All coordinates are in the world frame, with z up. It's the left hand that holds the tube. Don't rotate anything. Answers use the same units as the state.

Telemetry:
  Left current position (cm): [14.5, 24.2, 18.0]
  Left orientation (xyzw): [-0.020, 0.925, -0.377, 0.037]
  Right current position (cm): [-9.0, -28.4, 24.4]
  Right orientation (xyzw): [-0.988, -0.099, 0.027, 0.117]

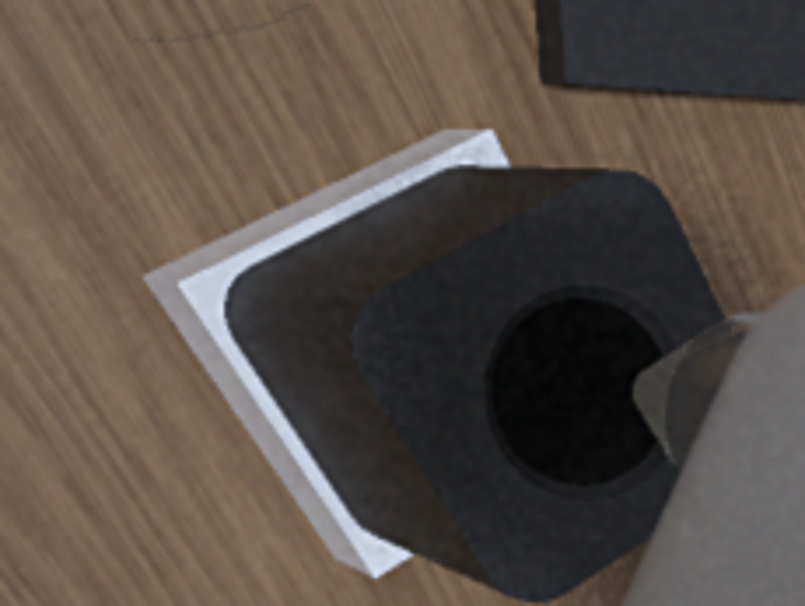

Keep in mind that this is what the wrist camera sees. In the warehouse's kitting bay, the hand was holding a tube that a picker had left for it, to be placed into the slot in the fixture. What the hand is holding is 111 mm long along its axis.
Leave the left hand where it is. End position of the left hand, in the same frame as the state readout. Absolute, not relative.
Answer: [14.5, 24.2, 18.0]
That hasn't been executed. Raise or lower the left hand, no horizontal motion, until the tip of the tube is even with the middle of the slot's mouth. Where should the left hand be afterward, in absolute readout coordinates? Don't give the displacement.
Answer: [14.5, 24.2, 16.2]
